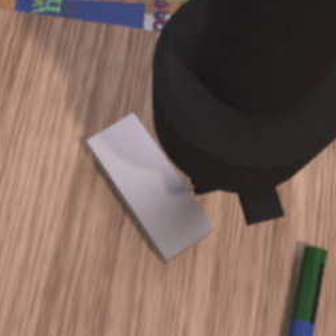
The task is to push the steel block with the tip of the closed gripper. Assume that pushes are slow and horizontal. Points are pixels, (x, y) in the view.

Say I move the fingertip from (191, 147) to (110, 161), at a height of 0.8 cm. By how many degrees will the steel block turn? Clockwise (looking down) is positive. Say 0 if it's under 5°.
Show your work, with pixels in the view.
In the view, it goes mostly left.
The center of mass is at (149, 189).
The push's line passes above the center of mass.
Pushing left, above the center of mass, turns it counterclockwise.
Answer: -36
